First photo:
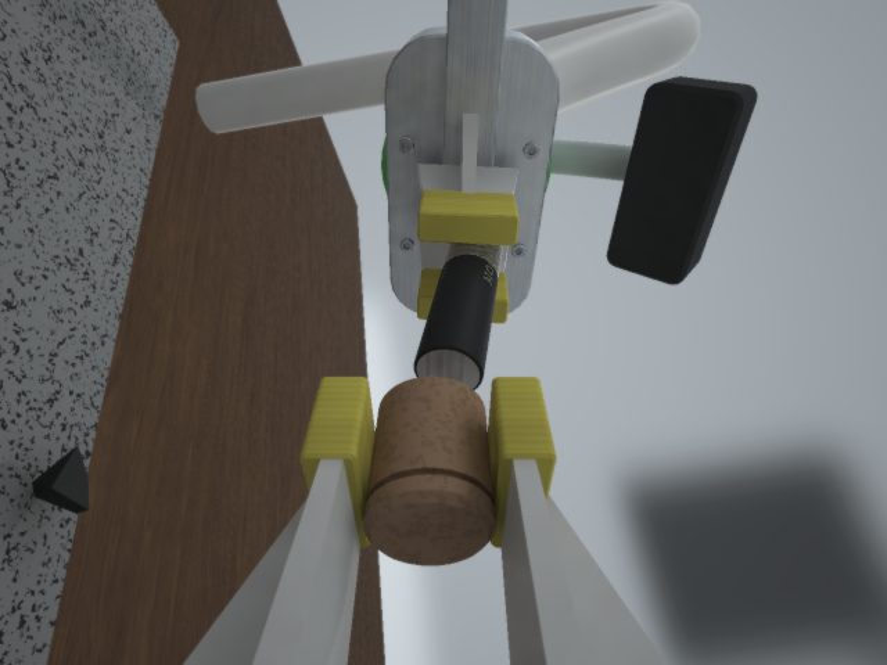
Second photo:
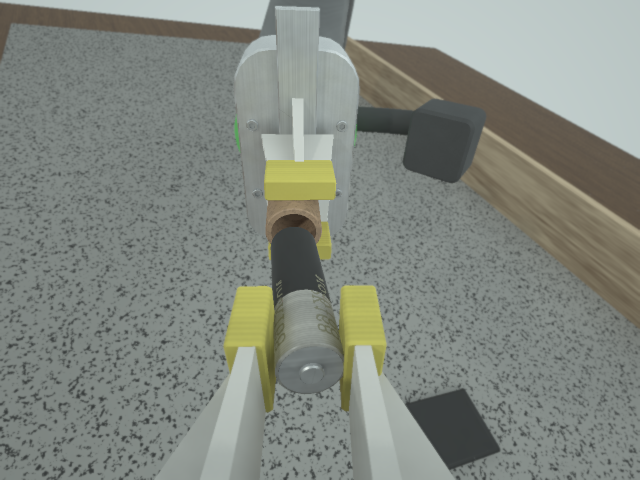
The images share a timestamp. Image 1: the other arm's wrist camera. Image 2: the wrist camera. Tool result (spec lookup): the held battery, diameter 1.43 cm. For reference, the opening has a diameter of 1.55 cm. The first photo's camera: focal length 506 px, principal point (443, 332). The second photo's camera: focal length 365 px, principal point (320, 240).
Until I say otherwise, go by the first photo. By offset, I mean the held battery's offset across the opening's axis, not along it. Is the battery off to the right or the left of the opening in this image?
The right

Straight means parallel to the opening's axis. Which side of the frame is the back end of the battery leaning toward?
Right

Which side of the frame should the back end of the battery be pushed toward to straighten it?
Left

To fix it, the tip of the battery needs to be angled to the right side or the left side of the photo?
It needs to be angled to the right side.

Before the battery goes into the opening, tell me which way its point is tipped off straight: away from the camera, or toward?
Away
